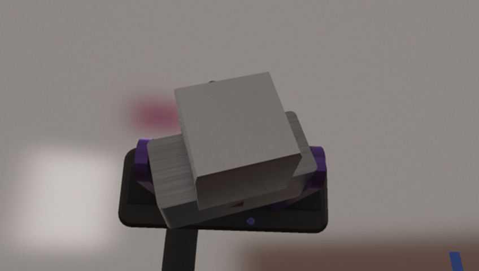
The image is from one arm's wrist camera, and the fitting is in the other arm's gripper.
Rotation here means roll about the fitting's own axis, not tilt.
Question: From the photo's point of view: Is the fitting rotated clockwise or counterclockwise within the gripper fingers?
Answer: counterclockwise
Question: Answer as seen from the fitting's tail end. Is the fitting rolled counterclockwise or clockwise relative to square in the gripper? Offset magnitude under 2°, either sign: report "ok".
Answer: clockwise
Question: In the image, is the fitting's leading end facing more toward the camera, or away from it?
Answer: toward
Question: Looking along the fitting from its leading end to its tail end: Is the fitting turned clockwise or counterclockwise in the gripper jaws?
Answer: counterclockwise
